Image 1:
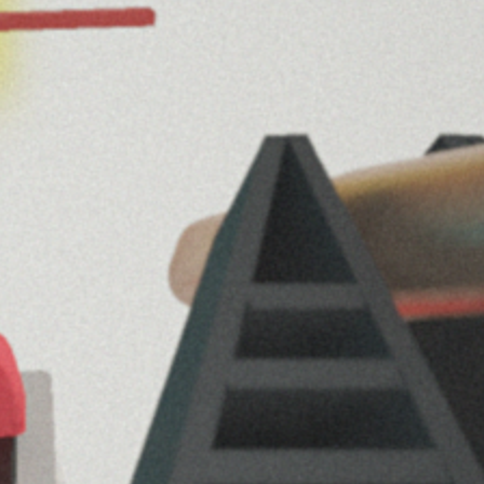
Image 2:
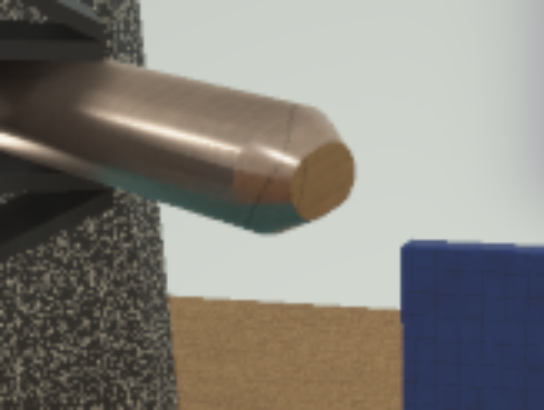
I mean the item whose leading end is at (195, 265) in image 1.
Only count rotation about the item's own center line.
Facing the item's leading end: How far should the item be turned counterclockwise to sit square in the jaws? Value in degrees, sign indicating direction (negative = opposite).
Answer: -20
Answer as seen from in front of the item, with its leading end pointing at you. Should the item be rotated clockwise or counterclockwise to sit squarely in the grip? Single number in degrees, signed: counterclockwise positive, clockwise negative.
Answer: -20
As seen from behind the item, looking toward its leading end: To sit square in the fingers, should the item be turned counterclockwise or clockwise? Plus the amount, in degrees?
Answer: counterclockwise, 20°
